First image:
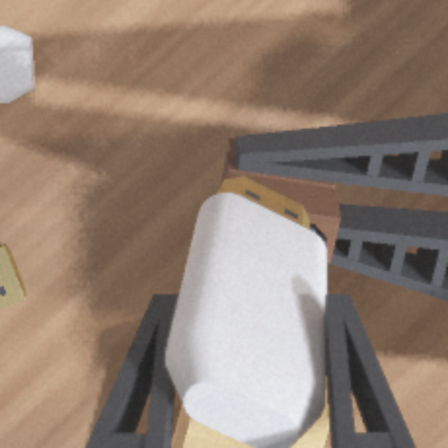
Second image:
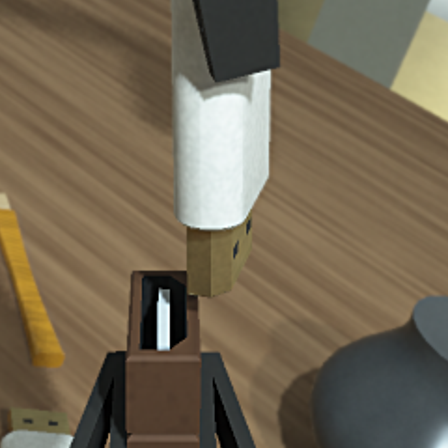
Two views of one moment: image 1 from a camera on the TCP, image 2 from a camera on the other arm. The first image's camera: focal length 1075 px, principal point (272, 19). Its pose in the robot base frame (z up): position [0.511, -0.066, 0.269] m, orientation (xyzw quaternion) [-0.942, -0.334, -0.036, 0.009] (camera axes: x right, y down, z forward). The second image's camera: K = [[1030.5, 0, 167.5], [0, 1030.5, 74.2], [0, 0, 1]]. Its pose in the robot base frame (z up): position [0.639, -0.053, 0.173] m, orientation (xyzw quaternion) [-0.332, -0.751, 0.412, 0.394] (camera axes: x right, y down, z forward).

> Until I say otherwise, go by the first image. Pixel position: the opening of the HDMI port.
(278, 234)
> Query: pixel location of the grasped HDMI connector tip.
(266, 202)
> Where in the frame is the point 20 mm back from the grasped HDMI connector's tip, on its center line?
(257, 277)
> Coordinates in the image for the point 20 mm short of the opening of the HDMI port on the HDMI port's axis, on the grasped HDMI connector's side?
(281, 309)
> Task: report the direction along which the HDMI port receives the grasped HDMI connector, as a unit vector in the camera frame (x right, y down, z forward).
[-0.02, -0.31, 0.95]
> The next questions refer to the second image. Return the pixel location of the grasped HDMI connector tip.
(223, 268)
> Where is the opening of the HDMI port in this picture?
(163, 310)
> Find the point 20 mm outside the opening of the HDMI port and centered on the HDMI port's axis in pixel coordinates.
(165, 151)
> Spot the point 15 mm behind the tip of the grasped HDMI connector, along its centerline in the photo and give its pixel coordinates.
(223, 147)
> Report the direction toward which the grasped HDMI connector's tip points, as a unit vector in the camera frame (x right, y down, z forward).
[0.01, 0.95, 0.30]
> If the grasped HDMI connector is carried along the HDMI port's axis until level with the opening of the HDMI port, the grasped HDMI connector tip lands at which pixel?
(222, 295)
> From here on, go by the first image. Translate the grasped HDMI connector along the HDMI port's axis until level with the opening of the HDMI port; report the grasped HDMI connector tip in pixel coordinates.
(266, 190)
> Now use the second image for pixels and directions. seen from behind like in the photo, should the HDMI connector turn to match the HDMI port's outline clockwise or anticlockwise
anticlockwise
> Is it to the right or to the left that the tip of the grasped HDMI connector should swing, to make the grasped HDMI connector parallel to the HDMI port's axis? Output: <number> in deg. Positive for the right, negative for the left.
-1
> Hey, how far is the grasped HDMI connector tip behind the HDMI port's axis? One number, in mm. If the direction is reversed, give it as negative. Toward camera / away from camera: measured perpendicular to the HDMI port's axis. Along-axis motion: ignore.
3.4
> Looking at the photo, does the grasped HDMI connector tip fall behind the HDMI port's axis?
Yes
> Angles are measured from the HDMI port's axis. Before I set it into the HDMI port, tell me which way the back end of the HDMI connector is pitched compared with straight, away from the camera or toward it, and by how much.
Away from the camera by 4°
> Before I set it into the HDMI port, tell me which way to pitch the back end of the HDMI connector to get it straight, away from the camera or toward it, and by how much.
Toward the camera by 4°
